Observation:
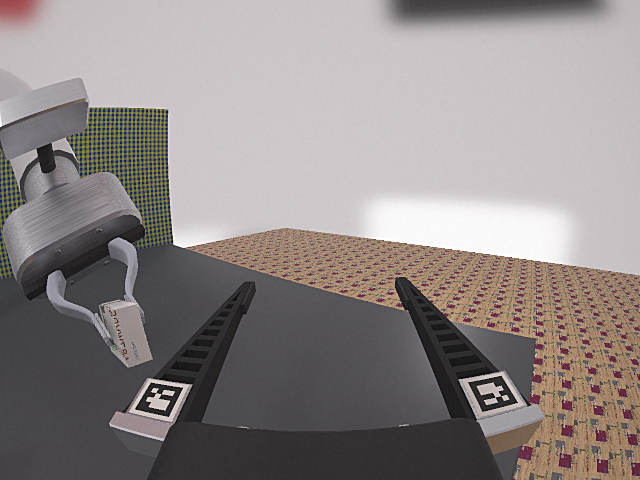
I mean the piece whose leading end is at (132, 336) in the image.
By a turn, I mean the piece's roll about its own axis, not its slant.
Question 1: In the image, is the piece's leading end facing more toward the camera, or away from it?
toward
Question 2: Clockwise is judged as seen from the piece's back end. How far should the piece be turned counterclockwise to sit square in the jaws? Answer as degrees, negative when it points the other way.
-17.2
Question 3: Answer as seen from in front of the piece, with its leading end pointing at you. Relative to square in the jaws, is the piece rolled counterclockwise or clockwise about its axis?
clockwise
